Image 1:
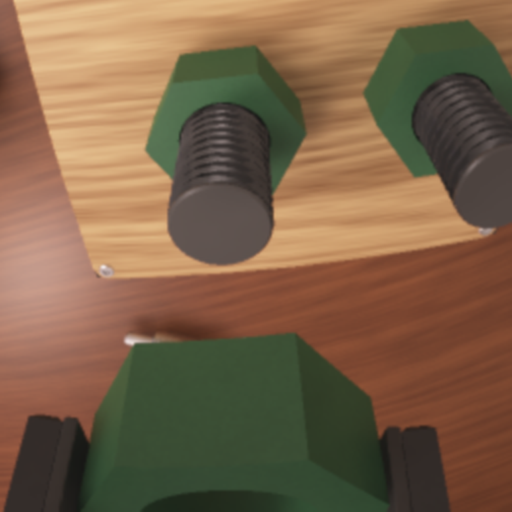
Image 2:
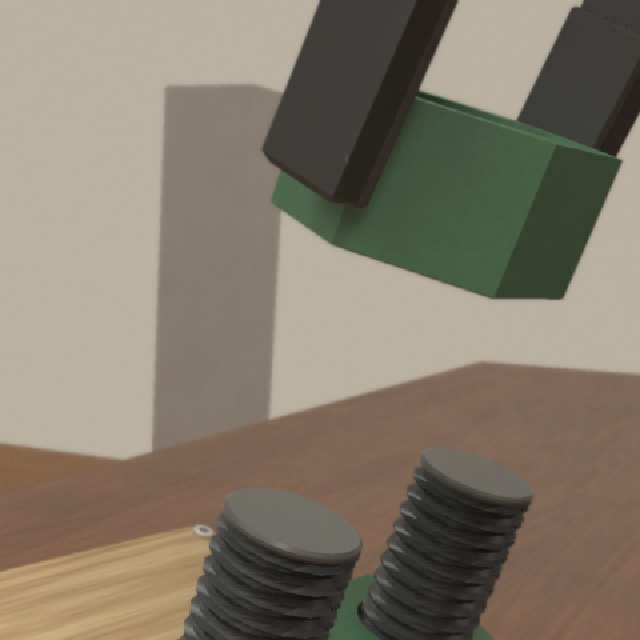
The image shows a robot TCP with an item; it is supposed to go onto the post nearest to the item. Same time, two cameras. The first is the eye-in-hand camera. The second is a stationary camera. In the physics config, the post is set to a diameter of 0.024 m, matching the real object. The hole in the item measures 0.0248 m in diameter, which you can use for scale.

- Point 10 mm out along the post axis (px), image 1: (218, 259)
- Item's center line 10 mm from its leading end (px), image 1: (229, 463)
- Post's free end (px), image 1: (219, 228)
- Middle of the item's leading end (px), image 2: (414, 251)
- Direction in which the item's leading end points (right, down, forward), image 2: [-0.28, 0.88, 0.39]
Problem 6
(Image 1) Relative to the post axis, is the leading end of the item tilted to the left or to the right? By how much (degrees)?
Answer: 1 degree left
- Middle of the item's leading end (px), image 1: (230, 410)
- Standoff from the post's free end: 45 mm
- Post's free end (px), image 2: (294, 519)
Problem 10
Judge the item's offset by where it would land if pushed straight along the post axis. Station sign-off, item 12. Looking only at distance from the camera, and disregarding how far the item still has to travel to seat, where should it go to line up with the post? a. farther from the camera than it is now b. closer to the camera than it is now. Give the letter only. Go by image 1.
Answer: b
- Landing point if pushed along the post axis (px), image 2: (316, 523)
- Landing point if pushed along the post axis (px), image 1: (234, 236)
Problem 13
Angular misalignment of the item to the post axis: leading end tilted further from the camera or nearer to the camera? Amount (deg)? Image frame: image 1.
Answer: 0 degrees
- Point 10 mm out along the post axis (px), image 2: (314, 463)
